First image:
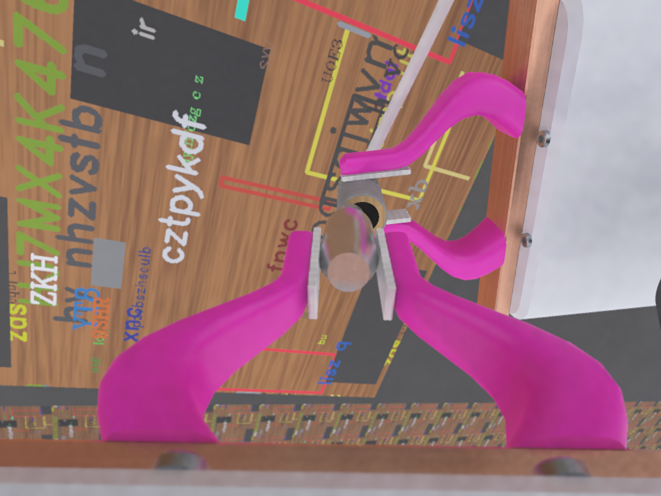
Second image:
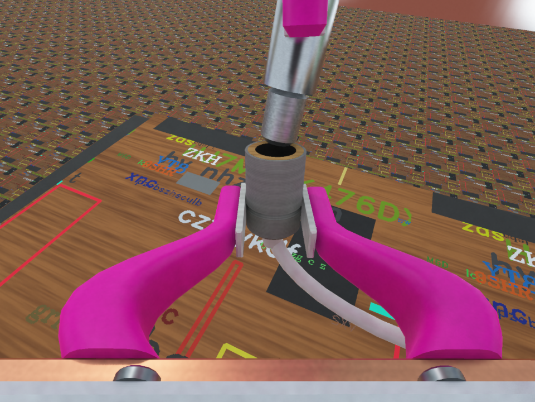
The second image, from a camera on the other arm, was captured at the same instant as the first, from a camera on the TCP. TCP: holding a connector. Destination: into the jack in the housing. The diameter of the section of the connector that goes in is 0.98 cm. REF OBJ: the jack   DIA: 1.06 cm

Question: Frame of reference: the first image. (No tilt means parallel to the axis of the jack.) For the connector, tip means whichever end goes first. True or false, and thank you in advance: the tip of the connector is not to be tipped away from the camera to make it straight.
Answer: True
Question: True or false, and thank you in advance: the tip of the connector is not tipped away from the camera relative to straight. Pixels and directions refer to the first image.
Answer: False
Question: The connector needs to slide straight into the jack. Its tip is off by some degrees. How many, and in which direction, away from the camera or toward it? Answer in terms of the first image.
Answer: 10 degrees, away from the camera.
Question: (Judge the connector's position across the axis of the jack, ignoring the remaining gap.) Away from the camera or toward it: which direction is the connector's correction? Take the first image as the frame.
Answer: Away from the camera.
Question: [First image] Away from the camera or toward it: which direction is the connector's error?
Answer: Toward the camera.
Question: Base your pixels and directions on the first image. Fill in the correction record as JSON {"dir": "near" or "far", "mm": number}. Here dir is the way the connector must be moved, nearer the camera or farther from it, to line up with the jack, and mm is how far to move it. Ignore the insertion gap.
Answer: {"dir": "far", "mm": 1}
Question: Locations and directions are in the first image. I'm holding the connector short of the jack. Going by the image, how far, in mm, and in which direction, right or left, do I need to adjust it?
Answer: 4 mm, right
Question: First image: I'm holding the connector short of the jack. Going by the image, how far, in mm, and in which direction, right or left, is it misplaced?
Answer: 4 mm, left
